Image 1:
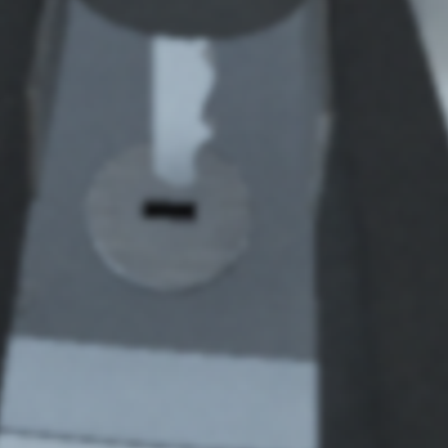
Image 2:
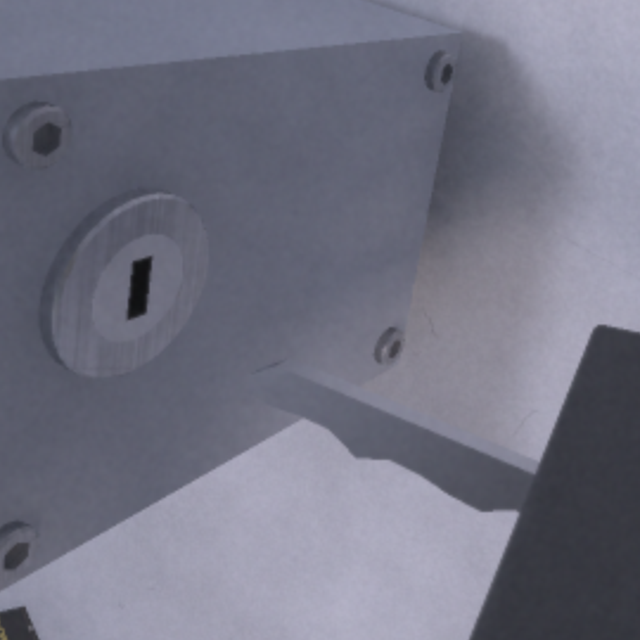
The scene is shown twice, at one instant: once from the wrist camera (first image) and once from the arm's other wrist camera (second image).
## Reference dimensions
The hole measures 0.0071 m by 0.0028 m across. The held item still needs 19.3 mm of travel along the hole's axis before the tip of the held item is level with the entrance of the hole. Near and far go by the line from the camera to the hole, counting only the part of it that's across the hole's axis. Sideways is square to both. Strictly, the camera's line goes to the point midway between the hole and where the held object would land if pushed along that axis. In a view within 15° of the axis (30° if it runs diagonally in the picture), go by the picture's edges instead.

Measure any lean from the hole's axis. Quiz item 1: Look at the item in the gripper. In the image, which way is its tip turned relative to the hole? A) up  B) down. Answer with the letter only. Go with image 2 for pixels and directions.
B
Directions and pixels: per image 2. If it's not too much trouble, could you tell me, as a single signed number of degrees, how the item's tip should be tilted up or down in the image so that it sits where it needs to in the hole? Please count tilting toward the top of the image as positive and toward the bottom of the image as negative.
+2°
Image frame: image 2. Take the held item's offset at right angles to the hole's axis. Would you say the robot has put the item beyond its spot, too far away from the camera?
No
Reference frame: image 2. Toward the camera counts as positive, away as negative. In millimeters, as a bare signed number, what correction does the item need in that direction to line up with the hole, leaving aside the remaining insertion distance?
-2.2
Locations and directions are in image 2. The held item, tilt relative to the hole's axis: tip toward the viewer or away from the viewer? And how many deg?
Toward, 1°
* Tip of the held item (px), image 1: (183,177)
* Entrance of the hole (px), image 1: (169,210)
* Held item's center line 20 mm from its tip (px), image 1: (185,93)
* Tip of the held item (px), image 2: (254,379)
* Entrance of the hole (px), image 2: (139,288)
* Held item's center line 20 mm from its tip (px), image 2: (428,453)
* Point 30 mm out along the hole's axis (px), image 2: (367,393)
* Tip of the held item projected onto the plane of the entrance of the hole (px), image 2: (109,310)
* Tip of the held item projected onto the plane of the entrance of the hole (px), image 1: (179,238)
